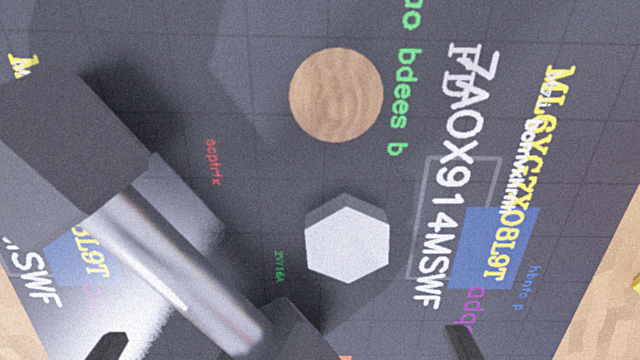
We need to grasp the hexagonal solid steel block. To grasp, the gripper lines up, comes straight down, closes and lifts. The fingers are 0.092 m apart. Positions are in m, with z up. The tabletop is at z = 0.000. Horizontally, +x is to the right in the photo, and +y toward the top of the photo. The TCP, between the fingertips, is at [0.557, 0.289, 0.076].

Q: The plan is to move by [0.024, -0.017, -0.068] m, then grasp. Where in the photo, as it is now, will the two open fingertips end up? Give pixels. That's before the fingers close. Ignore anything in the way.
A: [253, 241] and [437, 237]

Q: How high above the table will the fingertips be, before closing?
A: 0.008 m

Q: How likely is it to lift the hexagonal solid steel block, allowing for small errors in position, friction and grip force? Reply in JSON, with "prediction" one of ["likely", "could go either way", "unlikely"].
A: {"prediction": "likely"}
